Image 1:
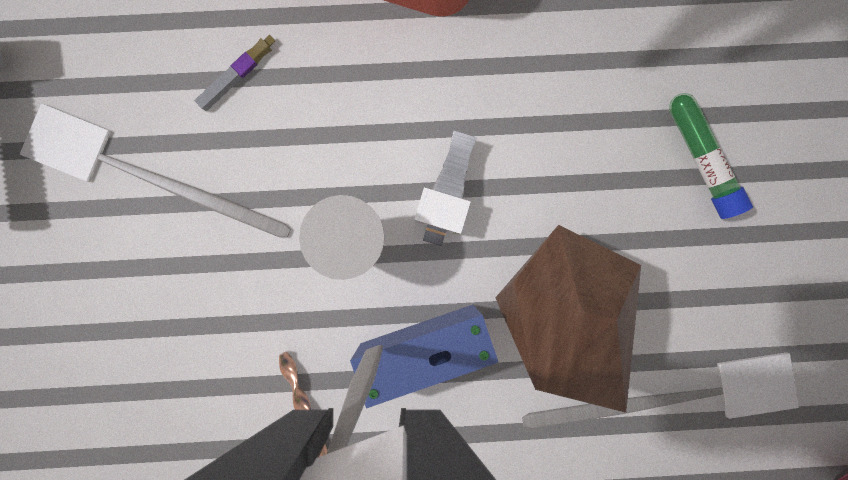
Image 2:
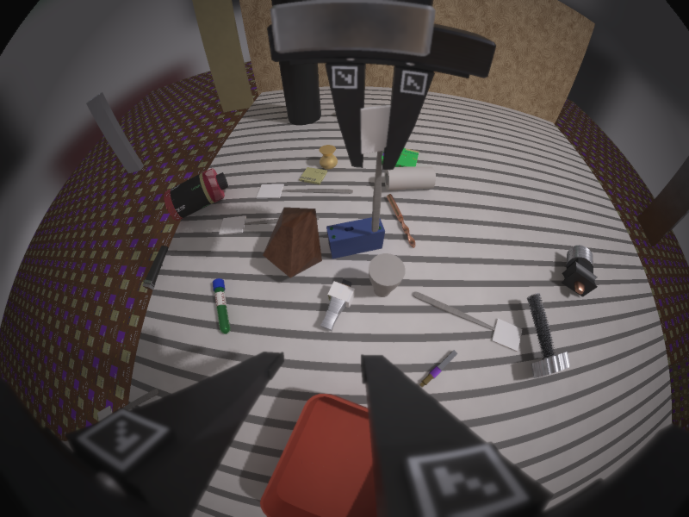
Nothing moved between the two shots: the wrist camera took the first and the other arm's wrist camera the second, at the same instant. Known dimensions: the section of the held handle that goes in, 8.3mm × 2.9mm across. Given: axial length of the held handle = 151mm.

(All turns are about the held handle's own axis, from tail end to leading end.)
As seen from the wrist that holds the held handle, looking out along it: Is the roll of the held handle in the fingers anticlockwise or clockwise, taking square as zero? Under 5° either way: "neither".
anticlockwise
